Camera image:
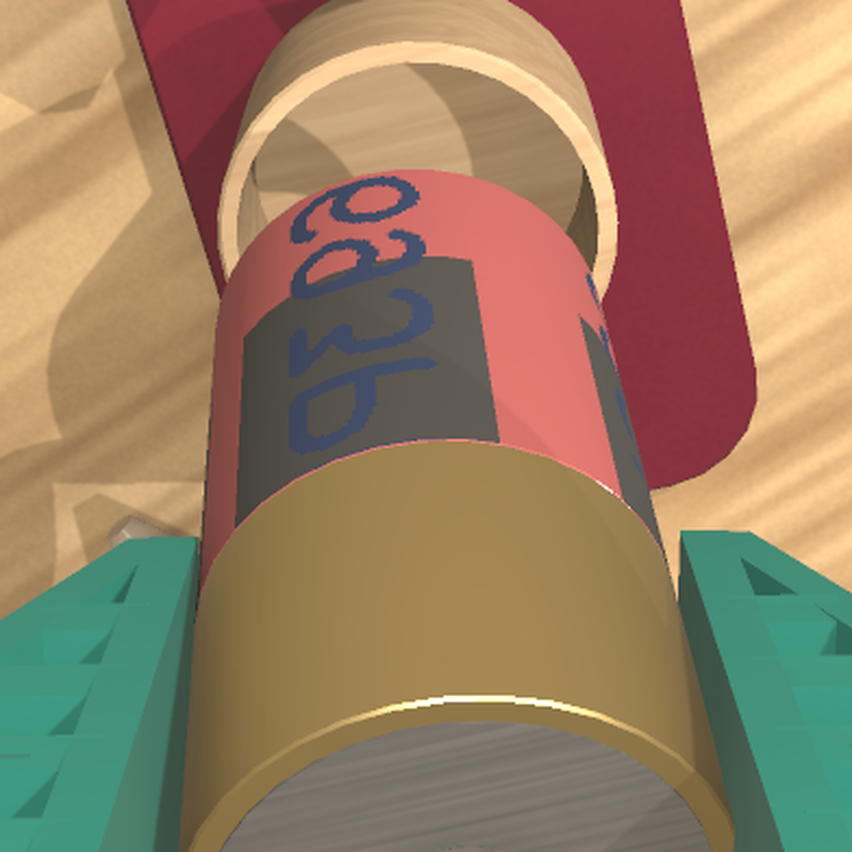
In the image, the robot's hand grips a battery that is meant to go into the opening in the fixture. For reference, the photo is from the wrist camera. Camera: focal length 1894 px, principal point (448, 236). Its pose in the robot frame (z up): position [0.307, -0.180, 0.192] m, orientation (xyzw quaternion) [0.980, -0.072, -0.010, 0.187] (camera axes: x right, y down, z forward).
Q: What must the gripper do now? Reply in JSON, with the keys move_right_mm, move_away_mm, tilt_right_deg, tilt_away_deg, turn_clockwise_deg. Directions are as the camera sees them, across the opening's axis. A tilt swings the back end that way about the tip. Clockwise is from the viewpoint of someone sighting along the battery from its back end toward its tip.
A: {"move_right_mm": 0.5, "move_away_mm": -3.2, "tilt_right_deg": -4, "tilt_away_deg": -8, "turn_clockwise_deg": 0}
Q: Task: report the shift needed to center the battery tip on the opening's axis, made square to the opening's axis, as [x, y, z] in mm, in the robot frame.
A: [1.0, 3.0, 0.0]
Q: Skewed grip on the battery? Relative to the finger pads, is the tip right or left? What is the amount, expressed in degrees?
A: 3° left
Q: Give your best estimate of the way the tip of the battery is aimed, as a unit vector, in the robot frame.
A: [-0.04, 0.15, -0.99]
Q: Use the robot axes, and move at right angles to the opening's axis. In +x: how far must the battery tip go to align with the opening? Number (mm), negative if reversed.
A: 1.0
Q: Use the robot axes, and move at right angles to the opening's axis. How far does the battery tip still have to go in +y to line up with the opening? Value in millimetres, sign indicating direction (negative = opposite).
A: 3.0
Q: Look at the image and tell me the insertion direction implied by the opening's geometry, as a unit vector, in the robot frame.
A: [0.00, 0.00, -1.00]
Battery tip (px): (409, 337)
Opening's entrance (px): (417, 236)
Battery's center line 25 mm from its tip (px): (426, 521)
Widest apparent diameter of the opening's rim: 361 px
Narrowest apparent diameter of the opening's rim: 333 px
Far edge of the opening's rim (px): (413, 398)
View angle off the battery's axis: 33°
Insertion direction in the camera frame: [-0.01, -0.37, 0.93]
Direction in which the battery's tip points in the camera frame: [-0.07, -0.50, 0.86]
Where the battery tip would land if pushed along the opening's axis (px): (411, 268)
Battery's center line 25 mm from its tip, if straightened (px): (405, 479)
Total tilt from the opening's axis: 9°
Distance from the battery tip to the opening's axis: 3.2 mm
